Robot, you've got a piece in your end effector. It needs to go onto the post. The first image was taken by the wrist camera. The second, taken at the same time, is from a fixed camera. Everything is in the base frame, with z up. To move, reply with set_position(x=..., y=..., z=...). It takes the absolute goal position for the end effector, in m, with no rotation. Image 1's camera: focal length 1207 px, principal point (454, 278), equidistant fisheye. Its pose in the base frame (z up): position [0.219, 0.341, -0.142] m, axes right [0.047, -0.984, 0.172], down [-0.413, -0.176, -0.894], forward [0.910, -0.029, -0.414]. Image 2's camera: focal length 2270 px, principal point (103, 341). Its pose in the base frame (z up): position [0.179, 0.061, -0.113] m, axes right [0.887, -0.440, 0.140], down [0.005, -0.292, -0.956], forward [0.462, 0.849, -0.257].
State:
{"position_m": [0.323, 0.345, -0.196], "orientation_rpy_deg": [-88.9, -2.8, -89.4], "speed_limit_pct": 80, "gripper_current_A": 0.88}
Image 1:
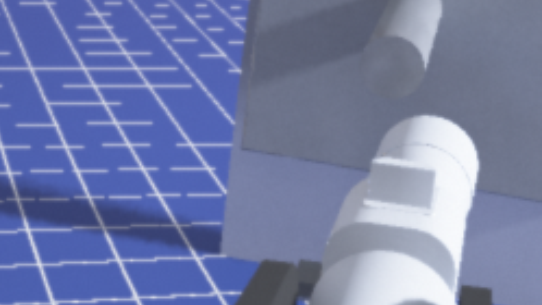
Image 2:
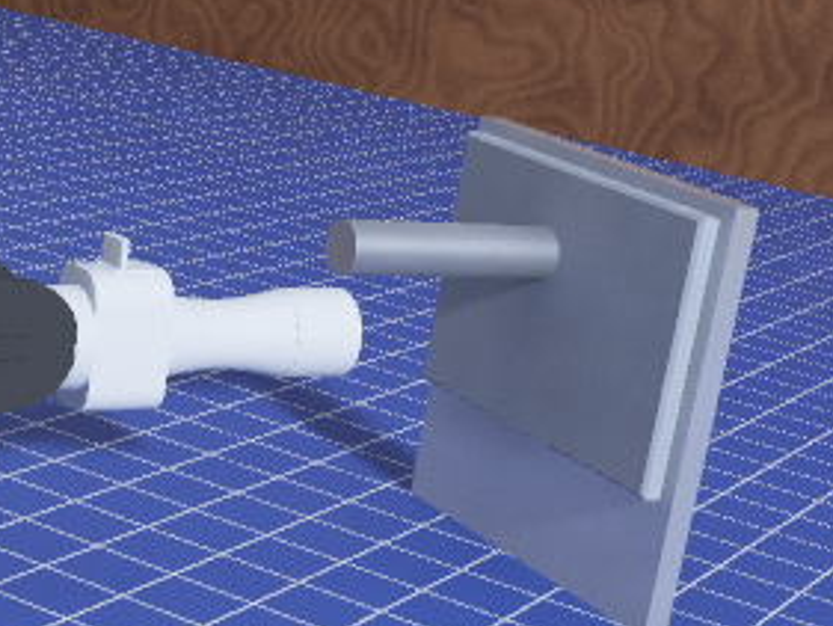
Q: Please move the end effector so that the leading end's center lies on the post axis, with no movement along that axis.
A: set_position(x=0.323, y=0.352, z=-0.184)
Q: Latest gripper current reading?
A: 0.88 A
